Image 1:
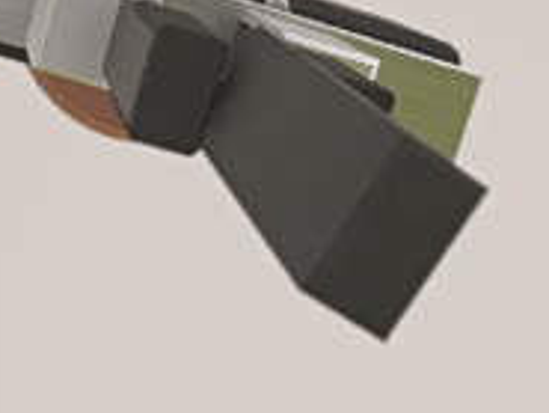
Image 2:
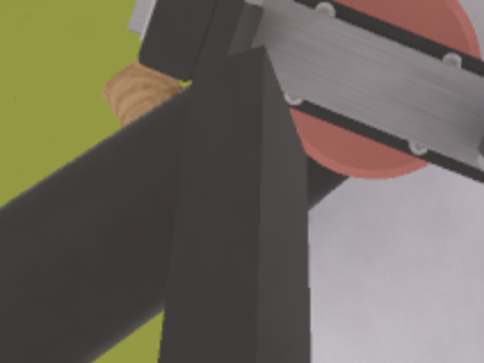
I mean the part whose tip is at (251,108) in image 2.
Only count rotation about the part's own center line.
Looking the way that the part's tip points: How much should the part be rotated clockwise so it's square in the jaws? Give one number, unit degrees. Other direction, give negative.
16
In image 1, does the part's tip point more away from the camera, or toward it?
toward
